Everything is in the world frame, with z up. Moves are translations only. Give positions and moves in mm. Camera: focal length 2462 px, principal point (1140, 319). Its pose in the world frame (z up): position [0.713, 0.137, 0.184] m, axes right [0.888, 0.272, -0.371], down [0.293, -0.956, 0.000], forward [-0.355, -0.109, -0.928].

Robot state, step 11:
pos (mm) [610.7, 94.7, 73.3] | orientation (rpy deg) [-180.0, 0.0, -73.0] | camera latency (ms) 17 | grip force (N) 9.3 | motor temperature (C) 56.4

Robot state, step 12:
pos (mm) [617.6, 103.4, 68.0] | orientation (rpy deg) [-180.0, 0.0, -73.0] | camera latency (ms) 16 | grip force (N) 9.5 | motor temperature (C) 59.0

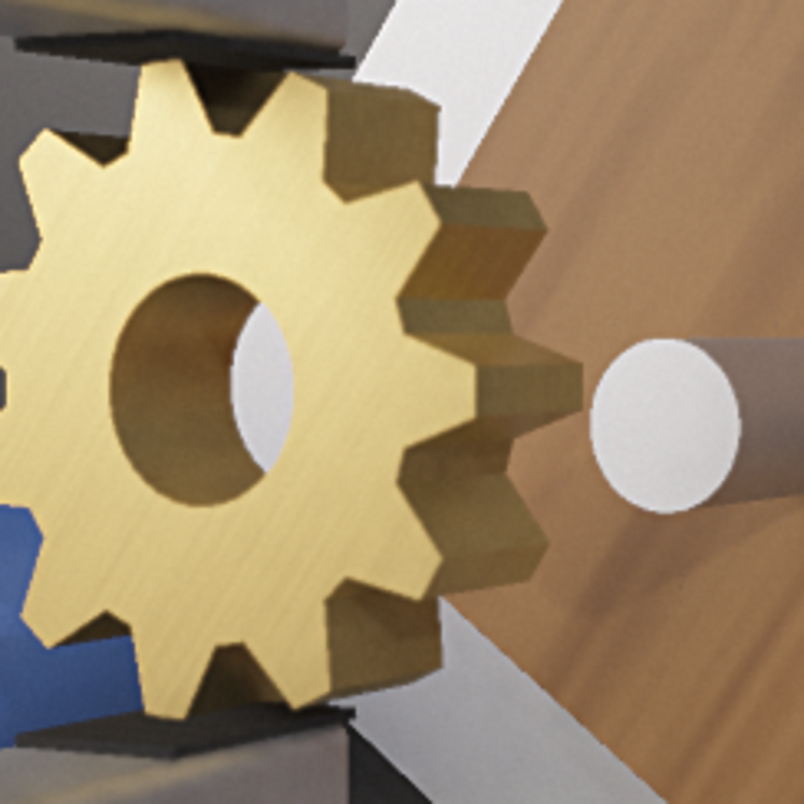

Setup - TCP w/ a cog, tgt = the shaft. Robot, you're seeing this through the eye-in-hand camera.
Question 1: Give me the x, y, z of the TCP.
[617.6, 103.4, 68.0]
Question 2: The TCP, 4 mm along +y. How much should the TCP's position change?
[0.0, 4.0, 0.0]
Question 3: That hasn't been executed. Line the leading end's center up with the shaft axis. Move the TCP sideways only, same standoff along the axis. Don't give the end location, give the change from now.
[1.6, -3.5, 0.0]
